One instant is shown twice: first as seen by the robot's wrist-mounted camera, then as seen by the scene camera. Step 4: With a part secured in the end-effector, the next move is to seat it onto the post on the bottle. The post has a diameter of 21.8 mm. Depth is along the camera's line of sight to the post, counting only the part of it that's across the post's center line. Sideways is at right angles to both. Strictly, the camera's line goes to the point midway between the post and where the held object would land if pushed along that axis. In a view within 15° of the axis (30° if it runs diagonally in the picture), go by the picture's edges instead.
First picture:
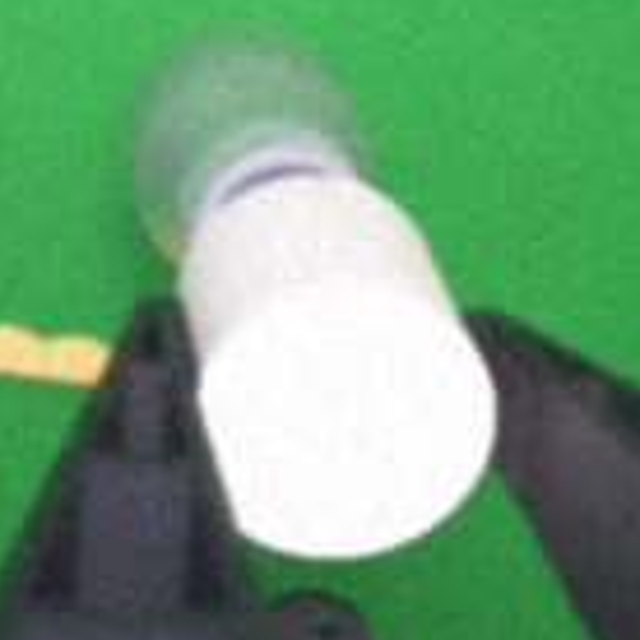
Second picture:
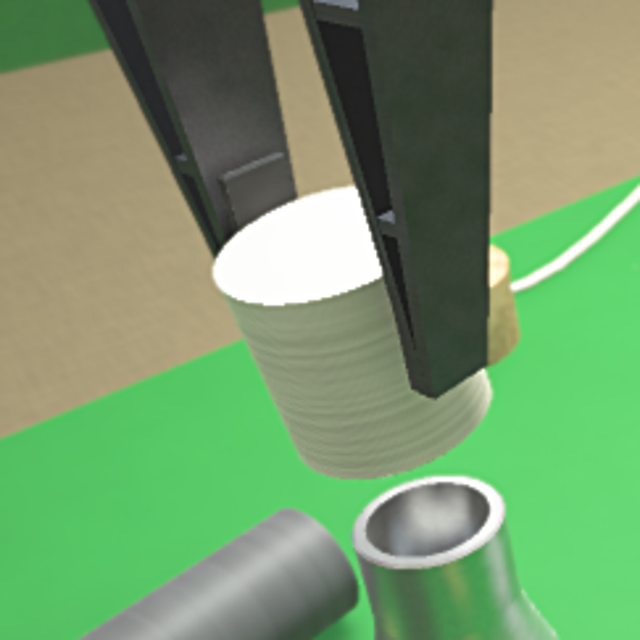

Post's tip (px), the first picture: [286, 239]
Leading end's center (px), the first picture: [304, 296]
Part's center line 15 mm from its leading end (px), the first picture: [322, 361]
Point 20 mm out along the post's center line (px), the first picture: [311, 290]
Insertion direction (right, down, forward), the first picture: [-0.02, -0.33, 0.94]
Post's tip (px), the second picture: [428, 518]
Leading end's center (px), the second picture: [394, 415]
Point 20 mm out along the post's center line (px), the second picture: [401, 403]
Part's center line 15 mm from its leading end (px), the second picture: [359, 328]
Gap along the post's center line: 18.6 mm
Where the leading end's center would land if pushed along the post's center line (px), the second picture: [420, 521]
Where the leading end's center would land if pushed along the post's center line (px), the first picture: [281, 249]
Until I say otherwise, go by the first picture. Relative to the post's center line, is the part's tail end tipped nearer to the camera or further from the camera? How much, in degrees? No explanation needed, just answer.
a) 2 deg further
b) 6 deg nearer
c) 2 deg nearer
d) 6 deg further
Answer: d
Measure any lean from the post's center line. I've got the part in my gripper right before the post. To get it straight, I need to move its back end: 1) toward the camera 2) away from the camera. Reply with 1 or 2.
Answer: 1
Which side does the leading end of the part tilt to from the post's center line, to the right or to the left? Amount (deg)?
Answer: Right, 5 deg
